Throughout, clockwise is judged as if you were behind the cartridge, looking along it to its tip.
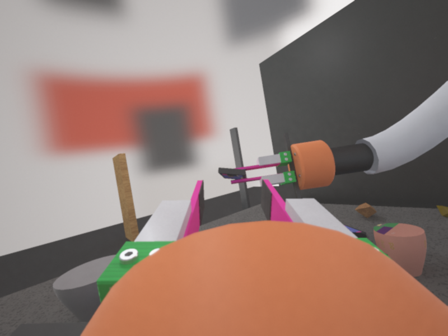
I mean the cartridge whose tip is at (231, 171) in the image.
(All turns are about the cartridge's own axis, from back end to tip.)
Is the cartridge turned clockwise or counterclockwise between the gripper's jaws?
Counterclockwise
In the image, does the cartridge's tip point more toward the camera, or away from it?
Toward
